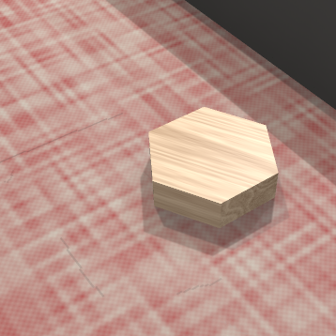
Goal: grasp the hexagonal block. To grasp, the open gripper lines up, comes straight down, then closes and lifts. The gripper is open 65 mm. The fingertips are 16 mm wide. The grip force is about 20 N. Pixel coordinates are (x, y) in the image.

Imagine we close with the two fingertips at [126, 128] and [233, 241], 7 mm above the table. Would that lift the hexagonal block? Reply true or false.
true
